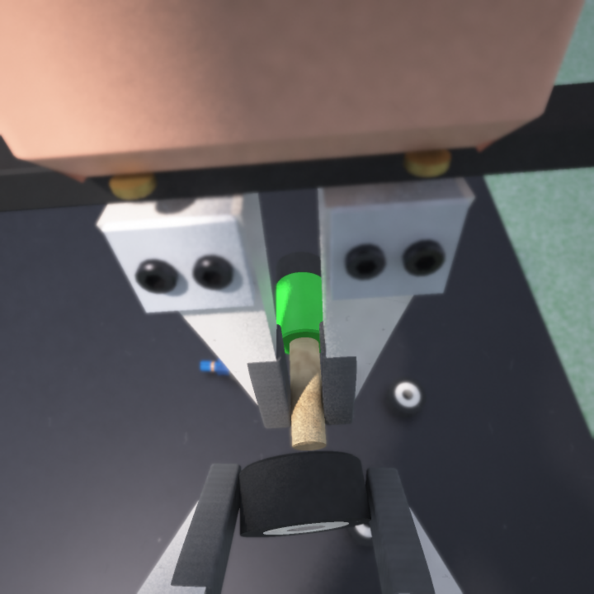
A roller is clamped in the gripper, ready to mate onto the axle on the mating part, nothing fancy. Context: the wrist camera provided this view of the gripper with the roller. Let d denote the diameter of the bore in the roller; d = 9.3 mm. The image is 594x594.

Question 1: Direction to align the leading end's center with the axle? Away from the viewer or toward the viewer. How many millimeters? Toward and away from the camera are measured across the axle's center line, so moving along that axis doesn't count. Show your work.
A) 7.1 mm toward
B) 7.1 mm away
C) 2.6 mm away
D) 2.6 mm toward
Leading end at (300, 466), axle at (309, 446)
Gap along the axis ≈ 4.3 mm
Pushed straight on, it lands at (299, 449)
Its miss has a component of 2.6 px away from the viewer
Scale that way ≈ 0.99 px/mm
Offset = 2.6 / 0.99 = 2.6 mm
=> D
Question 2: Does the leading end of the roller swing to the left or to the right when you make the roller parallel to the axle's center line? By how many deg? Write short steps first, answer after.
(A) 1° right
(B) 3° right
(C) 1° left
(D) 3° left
Leading end at (300, 466)
10 mm back along its center line: (304, 510)
If it were straight, that would be at (301, 511)
The difference has a component of 2.6 px to the right
At about 4.15 px/mm, that's 2.6 / 4.15 = 0.6 mm
Its tail end leans asin(0.6 / 10) = 3° that way, so its leading end points to the left
=> B
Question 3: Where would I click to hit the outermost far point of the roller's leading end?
(301, 478)
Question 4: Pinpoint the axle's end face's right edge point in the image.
(326, 445)
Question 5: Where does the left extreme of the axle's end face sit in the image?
(292, 446)
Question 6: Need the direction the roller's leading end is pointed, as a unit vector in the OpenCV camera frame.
[-0.10, -0.81, 0.58]
